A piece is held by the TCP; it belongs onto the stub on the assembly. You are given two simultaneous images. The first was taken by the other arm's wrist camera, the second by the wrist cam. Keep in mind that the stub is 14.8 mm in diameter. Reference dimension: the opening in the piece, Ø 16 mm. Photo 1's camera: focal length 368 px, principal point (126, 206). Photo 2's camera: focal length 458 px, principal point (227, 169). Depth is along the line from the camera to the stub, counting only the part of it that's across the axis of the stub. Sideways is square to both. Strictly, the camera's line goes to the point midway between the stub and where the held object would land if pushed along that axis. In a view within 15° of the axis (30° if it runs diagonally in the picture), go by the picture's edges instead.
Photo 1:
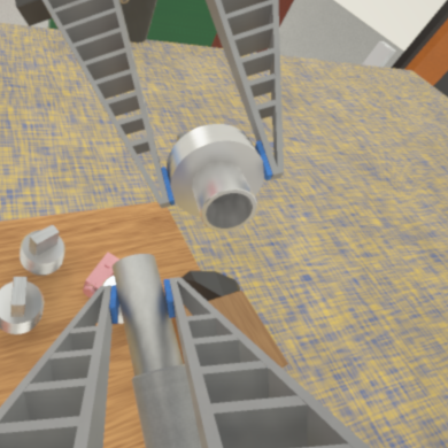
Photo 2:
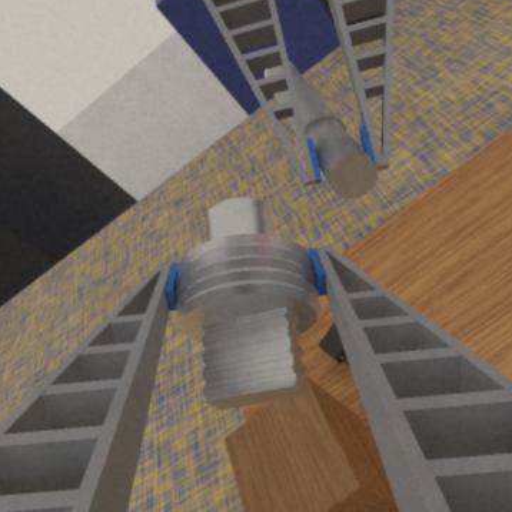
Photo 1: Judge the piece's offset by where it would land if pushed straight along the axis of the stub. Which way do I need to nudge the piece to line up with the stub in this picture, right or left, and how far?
Left, 36.0 mm
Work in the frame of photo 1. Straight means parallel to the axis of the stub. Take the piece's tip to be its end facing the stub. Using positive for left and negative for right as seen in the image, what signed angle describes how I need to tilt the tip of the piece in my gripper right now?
-3°
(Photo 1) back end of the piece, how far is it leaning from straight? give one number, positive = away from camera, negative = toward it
+24°
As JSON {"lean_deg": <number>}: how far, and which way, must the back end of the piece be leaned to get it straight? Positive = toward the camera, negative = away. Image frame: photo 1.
{"lean_deg": 24}
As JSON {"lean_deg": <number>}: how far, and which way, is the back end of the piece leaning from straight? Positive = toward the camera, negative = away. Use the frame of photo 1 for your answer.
{"lean_deg": -24}
